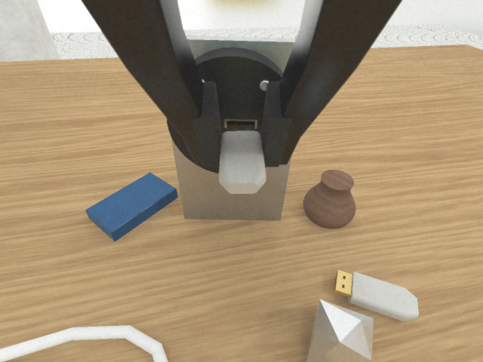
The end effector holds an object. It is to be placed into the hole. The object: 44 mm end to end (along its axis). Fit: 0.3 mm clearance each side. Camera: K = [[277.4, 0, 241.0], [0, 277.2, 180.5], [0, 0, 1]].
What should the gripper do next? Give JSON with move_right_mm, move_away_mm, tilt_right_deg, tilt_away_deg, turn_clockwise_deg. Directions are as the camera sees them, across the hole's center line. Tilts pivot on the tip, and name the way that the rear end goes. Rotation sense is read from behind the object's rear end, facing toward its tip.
{"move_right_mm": 0.0, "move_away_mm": -0.2, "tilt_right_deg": -1, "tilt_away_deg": -1, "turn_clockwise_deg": 1}
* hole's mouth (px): [240, 125]
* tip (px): [240, 128]
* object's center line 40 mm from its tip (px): [242, 181]
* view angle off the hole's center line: 29°
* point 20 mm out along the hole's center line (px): [240, 147]
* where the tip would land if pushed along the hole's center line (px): [240, 126]
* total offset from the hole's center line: 0.2 mm
